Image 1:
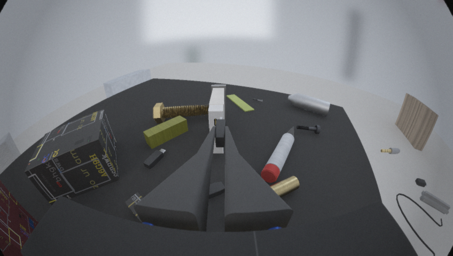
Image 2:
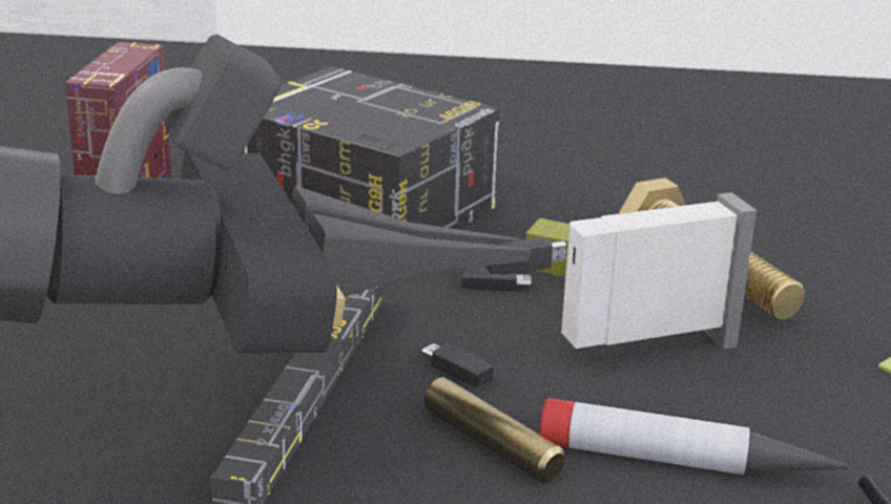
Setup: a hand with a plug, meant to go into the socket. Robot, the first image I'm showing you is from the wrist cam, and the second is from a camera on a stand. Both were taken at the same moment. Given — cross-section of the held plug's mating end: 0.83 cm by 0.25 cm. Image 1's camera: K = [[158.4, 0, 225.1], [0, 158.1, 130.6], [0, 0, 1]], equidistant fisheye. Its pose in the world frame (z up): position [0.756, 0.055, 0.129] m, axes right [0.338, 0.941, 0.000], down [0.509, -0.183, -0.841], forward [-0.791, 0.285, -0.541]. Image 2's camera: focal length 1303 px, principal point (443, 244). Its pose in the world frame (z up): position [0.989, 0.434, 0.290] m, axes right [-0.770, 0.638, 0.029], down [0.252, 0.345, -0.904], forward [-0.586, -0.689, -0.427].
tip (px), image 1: (221, 120)
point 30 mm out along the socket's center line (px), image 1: (213, 140)
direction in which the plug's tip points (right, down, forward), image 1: [0.00, -0.54, 0.84]
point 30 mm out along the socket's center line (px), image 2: (508, 264)
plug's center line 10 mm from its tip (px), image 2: (542, 253)
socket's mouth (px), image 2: (574, 255)
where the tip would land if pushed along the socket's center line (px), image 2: (581, 248)
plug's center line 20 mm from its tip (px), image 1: (220, 132)
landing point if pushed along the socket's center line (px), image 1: (221, 116)

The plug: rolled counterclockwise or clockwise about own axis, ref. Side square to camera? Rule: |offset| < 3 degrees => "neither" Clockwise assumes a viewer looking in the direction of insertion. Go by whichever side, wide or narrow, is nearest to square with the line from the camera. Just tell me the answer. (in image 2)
clockwise
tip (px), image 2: (564, 250)
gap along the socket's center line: 8 mm

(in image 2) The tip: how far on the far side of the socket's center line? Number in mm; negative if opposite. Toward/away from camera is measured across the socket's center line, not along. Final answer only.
-8

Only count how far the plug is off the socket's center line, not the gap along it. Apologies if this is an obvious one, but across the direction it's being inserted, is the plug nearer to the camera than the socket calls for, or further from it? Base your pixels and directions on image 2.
nearer
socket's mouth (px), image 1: (215, 122)

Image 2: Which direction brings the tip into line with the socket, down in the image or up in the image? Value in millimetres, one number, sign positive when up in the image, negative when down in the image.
-3

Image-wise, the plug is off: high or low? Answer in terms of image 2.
High
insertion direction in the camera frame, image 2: [0.94, -0.12, 0.32]
